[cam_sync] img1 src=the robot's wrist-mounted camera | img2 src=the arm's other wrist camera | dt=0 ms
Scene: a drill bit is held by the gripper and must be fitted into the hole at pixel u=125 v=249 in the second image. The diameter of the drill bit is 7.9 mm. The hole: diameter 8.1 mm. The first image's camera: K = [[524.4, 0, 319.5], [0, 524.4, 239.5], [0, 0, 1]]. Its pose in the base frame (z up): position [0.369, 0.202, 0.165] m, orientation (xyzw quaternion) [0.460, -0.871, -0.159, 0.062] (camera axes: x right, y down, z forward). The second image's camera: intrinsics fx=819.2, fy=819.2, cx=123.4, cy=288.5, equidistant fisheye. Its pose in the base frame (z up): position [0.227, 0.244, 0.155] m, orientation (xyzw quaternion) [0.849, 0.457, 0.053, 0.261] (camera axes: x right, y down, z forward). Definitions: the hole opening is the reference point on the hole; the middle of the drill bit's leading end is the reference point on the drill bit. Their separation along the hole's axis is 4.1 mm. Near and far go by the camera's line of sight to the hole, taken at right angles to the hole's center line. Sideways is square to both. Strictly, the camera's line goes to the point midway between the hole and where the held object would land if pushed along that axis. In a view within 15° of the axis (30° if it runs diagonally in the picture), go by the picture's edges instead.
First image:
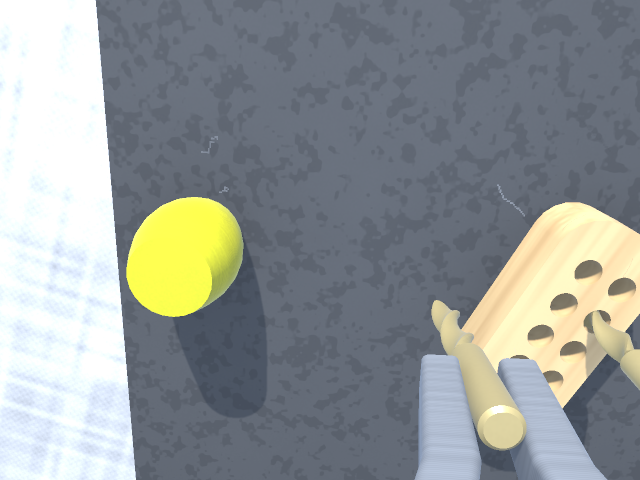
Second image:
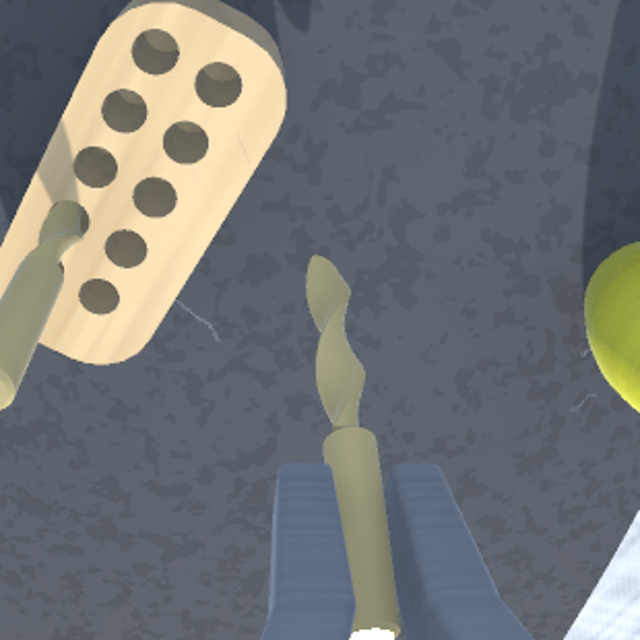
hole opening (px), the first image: x=563, y=305
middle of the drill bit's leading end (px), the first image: x=443, y=310
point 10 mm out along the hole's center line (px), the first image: x=578, y=321
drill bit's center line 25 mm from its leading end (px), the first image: x=456, y=338
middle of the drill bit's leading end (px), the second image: x=325, y=269
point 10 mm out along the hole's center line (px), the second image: x=117, y=274
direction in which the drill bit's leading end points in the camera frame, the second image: [0.09, -0.65, 0.75]
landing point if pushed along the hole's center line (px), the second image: x=323, y=258
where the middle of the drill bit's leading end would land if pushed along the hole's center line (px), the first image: x=440, y=304
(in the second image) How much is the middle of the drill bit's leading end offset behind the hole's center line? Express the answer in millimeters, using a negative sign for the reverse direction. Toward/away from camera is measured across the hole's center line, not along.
-1.8
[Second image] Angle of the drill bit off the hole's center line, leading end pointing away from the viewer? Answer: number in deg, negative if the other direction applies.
-11
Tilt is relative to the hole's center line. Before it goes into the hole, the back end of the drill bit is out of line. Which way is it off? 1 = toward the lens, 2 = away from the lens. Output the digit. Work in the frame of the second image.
2
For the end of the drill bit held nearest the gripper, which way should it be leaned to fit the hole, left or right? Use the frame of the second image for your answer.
left
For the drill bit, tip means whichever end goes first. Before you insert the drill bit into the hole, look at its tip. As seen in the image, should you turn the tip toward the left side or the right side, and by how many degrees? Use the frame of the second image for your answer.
The right side, 4 degrees
